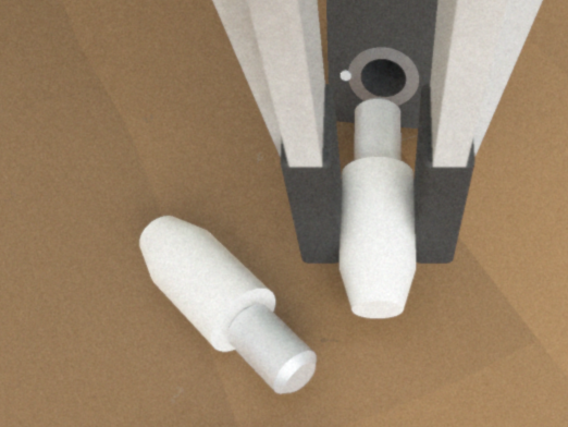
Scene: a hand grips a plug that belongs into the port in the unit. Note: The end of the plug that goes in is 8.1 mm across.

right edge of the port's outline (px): (406, 82)
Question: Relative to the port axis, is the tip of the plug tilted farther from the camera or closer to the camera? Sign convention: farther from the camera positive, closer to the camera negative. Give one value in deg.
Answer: -16
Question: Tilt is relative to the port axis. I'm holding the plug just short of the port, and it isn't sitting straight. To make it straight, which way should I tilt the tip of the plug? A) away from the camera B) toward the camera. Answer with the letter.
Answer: A
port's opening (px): (383, 78)
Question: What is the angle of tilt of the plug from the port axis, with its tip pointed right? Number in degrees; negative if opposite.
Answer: -8
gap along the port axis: 11 mm
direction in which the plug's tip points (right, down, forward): [0.00, -0.91, 0.42]
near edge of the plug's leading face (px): (379, 97)
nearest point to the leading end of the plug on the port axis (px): (376, 115)
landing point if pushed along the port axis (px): (384, 69)
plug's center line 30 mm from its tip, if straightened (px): (356, 229)
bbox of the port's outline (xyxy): [360, 58, 406, 96]
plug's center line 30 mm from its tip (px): (377, 262)
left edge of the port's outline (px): (360, 74)
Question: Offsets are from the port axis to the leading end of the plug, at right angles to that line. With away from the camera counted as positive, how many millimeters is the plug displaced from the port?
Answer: -2 mm
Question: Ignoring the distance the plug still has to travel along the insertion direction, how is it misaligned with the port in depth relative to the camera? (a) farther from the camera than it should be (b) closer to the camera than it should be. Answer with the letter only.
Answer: b
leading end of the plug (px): (377, 107)
